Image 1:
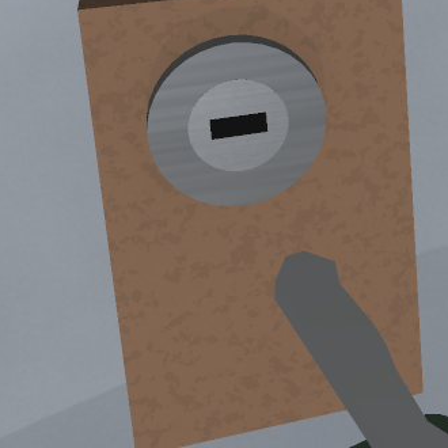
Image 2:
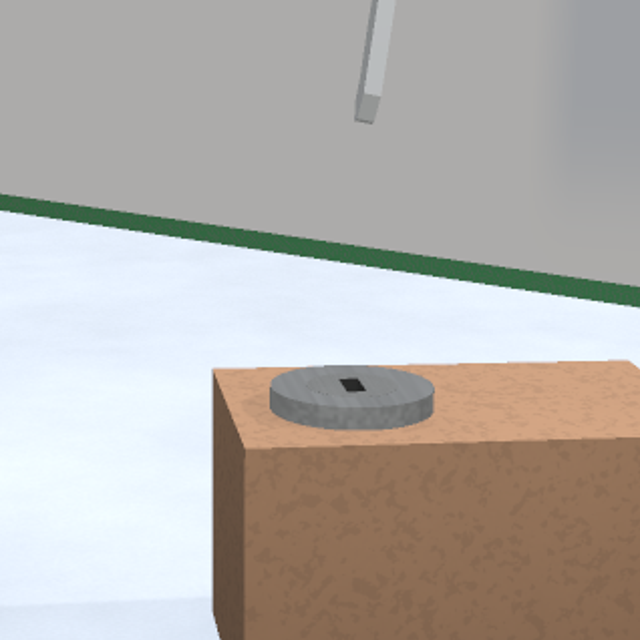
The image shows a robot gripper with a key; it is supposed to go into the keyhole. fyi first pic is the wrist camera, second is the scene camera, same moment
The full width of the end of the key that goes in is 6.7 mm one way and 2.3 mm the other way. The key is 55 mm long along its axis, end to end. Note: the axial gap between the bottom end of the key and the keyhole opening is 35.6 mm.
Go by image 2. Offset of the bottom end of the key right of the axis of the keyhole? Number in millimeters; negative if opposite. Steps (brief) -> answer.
Tip at [364, 121], keyhole at [352, 385]
Gap along the axis ≈ 35.6 mm
Pushed straight in, it lands at [357, 380]
Its miss has a component of 5.2 px right
Scale that way ≈ 7.24 px/mm
Offset = 5.2 / 7.24 = 0.7 mm
=> 0.7
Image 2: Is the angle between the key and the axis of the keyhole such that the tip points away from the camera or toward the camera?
Toward
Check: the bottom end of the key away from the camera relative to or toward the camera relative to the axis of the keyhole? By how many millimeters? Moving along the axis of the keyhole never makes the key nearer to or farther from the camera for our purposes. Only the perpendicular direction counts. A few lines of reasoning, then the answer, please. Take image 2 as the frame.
Image 2: tip at [364, 121], keyhole at [352, 385]
Image 1: tip at [294, 262], keyhole at [238, 125]
Let g be the gap along the axis, d the offset away from image 2's camera, and s the offset to the right in image 2
s ≈ 0.7 mm
In image 2 it looks 35.1 mm out along the axis: 0.97 g + 0.26 d = 35.1
In image 1 it looks 2.4 mm across the axis (right is positive): 0.96 d - 0.29 s = 2.4
Solving: g = 35.5 mm, d = 2.7 mm
=> Away, 2.7 mm
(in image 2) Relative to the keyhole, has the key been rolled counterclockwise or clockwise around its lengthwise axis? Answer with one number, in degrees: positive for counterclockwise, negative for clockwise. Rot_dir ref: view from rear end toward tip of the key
-2
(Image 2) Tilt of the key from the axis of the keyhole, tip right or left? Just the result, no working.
Left
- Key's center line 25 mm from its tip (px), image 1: [412, 430]
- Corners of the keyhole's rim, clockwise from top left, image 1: [209, 119], [266, 111], [267, 131], [211, 139]
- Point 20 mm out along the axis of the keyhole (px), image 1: [253, 191]
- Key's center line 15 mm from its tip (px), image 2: [381, 9]
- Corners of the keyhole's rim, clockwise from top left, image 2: [338, 378], [357, 378], [367, 391], [346, 392]
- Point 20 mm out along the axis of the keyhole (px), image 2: [355, 241]
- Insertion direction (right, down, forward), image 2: [-0.03, 0.95, 0.31]
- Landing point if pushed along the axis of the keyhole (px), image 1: [259, 131]
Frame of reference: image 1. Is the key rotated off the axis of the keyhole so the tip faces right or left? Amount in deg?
Left, 14°
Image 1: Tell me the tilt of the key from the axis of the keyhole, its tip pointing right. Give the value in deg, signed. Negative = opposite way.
-14
